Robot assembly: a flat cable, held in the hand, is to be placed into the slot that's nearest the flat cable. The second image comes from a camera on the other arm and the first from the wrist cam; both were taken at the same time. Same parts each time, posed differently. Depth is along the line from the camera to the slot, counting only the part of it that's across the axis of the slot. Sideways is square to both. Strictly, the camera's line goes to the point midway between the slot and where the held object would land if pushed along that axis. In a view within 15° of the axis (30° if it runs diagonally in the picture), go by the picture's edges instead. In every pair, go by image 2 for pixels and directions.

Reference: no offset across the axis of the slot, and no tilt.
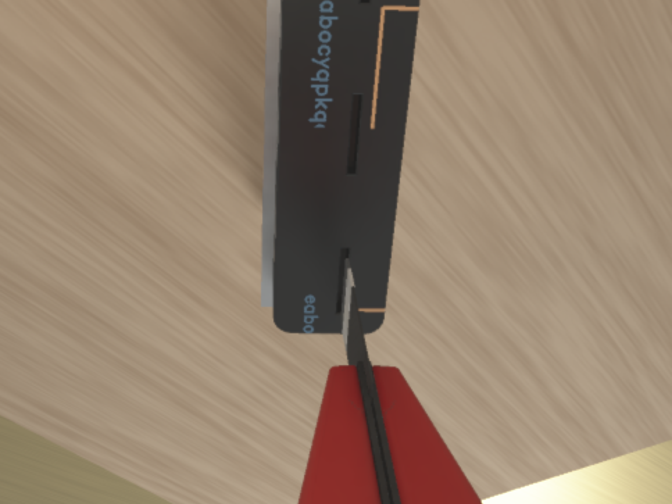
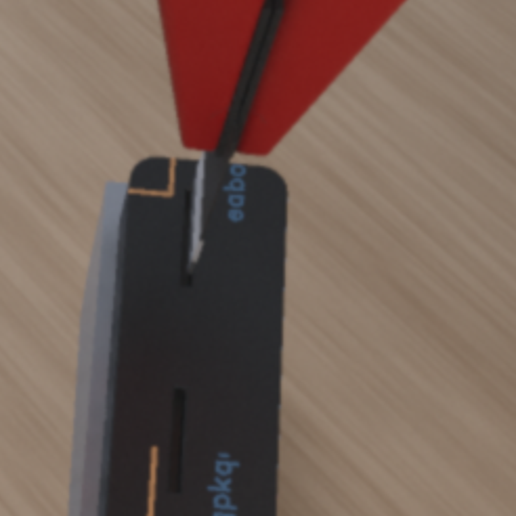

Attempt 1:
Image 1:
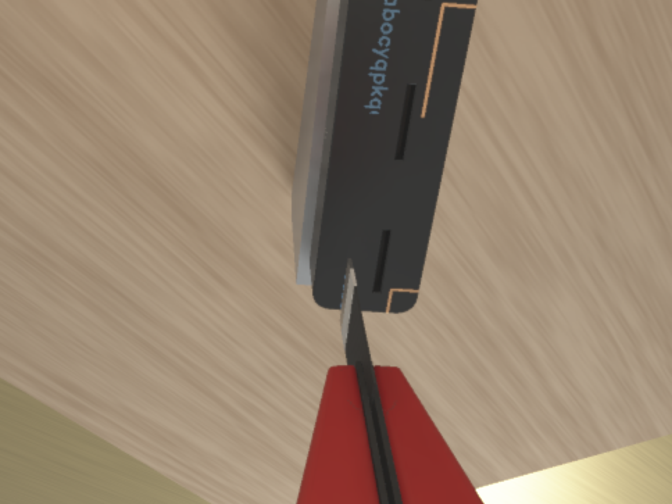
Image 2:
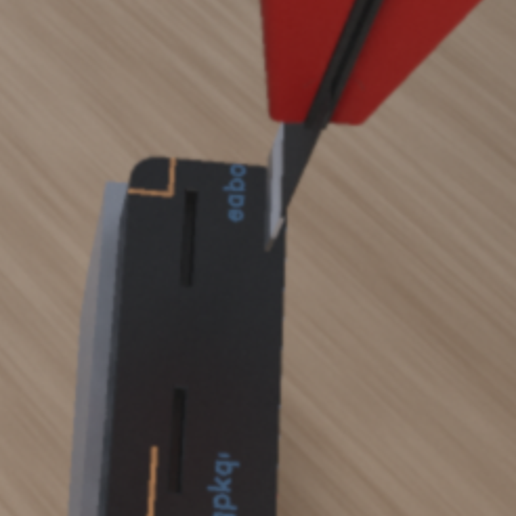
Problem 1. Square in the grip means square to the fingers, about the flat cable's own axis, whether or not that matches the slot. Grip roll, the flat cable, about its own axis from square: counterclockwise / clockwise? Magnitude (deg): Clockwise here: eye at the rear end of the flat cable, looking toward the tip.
Clockwise, 3 degrees
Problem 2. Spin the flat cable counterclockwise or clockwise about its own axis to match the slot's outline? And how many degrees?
0 degrees
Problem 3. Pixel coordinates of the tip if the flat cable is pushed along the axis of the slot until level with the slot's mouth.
(252, 242)

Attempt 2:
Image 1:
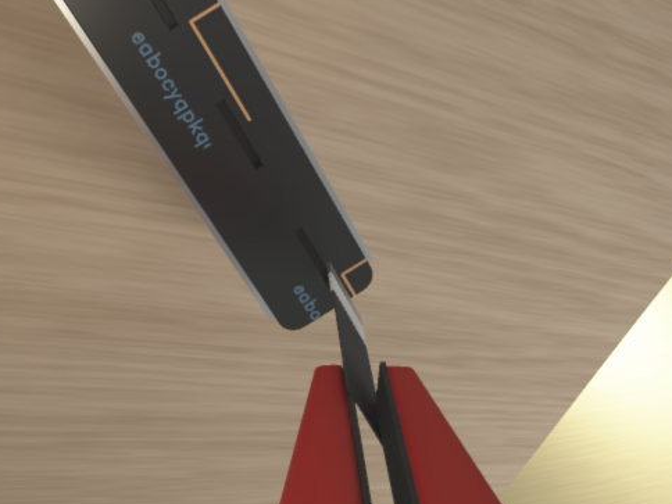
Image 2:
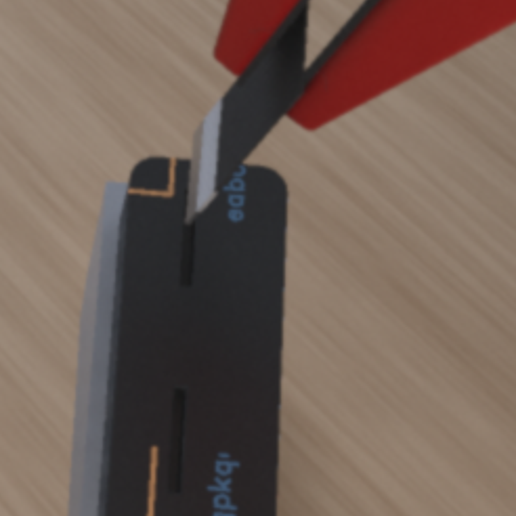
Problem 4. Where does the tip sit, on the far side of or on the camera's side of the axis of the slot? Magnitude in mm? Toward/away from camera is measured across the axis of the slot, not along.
Far side, 3.6 mm
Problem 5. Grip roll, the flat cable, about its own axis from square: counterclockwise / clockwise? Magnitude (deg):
Counterclockwise, 29 degrees
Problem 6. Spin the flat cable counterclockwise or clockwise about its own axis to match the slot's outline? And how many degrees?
Counterclockwise, 1 degree
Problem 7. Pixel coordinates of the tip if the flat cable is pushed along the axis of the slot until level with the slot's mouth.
(181, 211)
